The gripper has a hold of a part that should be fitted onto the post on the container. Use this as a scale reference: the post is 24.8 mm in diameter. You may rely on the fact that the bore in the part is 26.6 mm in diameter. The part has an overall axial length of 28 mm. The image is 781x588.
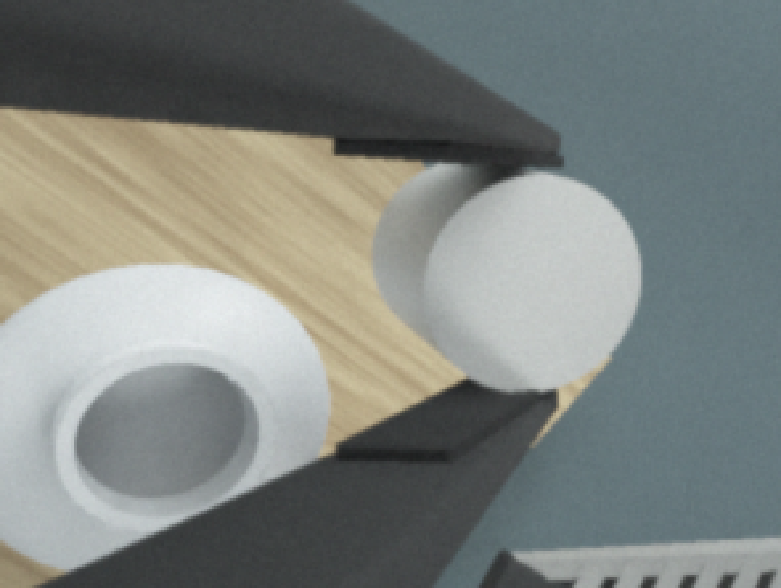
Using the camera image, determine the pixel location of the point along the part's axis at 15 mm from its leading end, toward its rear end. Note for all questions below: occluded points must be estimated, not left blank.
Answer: (506,268)
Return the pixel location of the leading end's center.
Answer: (473,252)
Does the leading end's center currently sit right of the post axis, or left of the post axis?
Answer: Right
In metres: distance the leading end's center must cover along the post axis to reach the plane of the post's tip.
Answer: Hard to tell when looking along the axis: probably 0.0000 to 0.0170 m. A look from the side would settle it.
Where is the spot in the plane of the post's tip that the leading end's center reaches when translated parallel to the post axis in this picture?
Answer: (467,252)
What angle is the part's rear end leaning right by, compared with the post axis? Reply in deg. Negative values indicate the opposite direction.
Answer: 0
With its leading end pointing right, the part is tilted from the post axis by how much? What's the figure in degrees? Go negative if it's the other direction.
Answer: 0
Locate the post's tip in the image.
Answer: (171,439)
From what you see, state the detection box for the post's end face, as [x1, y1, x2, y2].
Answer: [56, 349, 273, 531]
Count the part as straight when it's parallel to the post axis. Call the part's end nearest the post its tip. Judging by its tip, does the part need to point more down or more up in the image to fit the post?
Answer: down
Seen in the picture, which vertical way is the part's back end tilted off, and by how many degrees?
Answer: Down, 10°
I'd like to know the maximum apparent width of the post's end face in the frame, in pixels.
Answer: 221
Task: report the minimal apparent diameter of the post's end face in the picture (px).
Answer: 177
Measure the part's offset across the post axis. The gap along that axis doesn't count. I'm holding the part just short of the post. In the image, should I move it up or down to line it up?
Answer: down
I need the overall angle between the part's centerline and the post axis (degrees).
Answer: 10
